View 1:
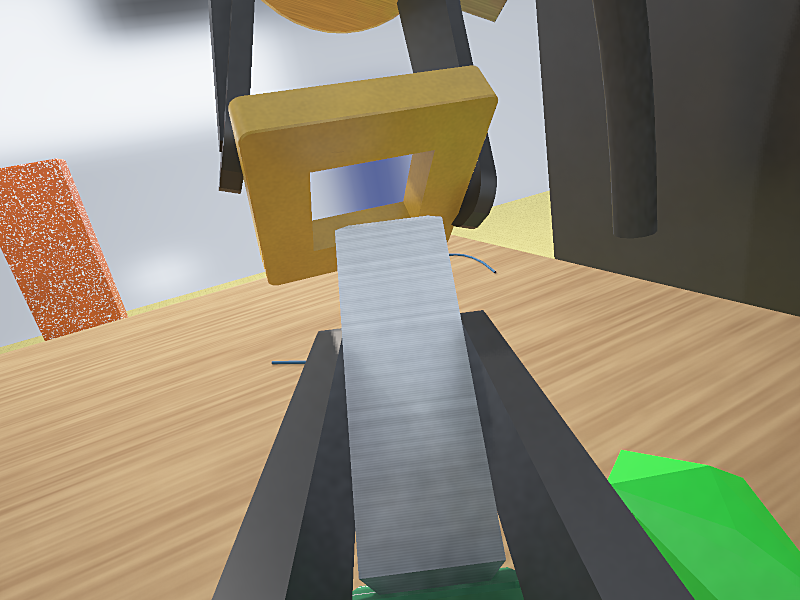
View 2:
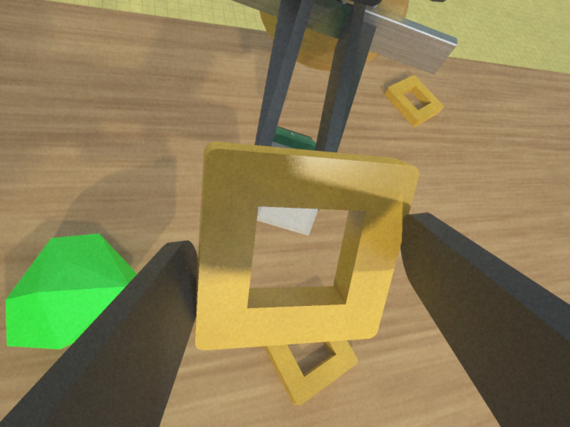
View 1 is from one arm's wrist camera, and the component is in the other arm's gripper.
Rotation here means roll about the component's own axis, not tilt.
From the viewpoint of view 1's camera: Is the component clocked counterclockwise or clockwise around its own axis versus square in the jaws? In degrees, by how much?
Counterclockwise, 14.8°

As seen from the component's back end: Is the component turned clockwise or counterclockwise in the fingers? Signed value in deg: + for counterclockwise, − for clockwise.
-14.8

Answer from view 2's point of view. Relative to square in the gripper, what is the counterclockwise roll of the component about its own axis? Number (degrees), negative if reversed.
-14.8

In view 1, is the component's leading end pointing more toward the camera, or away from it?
Toward
